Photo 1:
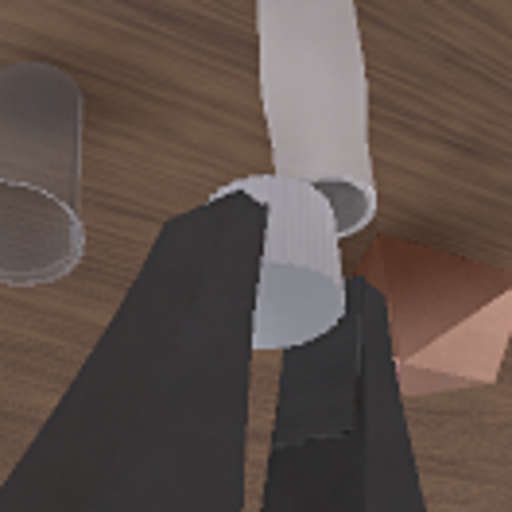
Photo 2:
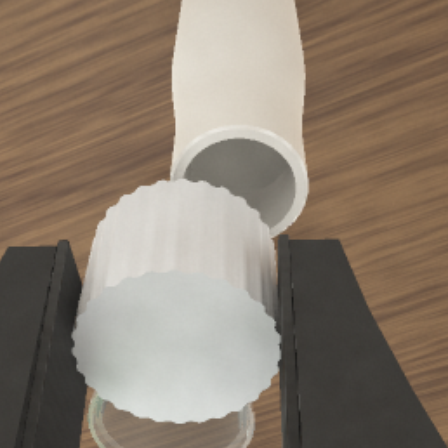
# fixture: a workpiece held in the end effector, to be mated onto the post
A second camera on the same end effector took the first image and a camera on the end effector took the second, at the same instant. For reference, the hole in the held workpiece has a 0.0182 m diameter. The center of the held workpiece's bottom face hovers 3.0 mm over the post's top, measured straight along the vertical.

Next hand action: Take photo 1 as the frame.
Shift the workpiece 10.3 mm right and 1.0 mm farther from the camera. Then push it straight on.
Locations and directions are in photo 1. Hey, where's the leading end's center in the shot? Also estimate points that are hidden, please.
(266, 223)
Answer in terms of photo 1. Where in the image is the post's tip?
(327, 208)
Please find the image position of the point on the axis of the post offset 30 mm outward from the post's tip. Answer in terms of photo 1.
(346, 360)
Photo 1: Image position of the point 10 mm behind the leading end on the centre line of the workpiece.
(269, 271)
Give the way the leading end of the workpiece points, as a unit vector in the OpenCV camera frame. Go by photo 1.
[-0.20, -0.75, 0.64]
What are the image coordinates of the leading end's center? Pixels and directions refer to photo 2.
(184, 258)
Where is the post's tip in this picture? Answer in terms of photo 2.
(238, 190)
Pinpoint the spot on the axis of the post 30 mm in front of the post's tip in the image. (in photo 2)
(239, 365)
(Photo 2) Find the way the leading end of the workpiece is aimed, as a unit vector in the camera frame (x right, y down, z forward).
[-0.01, -0.65, 0.76]
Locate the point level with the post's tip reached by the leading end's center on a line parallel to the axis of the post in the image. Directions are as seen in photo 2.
(185, 244)
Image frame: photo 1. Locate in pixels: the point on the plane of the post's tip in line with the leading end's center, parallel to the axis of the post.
(265, 209)
